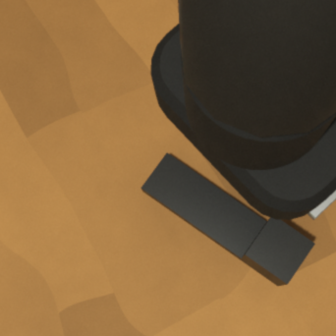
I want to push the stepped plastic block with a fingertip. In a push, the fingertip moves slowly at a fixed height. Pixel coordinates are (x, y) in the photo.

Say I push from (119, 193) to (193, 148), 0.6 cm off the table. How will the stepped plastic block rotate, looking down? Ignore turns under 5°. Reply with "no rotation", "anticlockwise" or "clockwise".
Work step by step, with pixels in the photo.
In the photo, it goes mostly right.
The center of mass is at (243, 231).
The push's line passes above the center of mass.
Pushing right, above the center of mass, turns it clockwise.
Answer: clockwise
